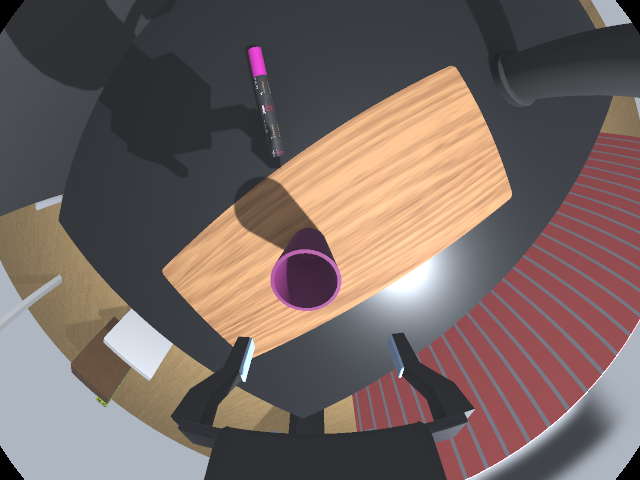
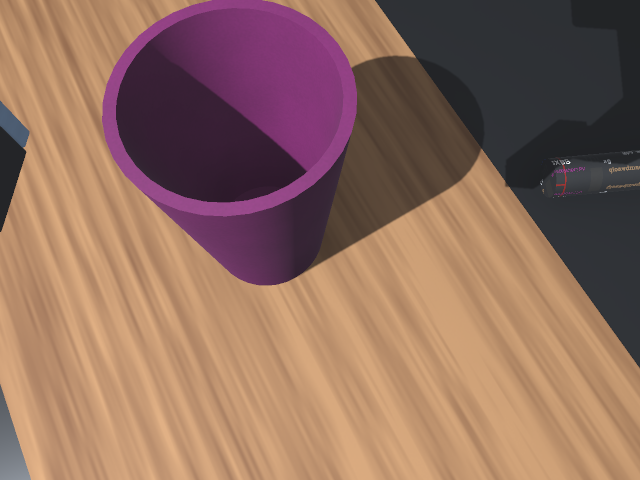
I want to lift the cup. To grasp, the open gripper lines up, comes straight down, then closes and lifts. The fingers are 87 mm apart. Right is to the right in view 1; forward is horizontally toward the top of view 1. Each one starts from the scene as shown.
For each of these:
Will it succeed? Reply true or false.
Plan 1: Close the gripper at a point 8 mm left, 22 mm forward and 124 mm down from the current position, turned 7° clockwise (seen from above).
false
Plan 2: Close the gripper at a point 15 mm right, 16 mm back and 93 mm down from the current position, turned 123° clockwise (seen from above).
false
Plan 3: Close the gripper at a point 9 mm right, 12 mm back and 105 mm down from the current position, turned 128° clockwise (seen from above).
false
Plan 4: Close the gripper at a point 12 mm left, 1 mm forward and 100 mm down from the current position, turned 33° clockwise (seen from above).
true
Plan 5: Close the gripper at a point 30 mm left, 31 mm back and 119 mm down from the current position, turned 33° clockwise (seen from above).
false
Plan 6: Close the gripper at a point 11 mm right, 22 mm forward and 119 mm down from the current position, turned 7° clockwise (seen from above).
false
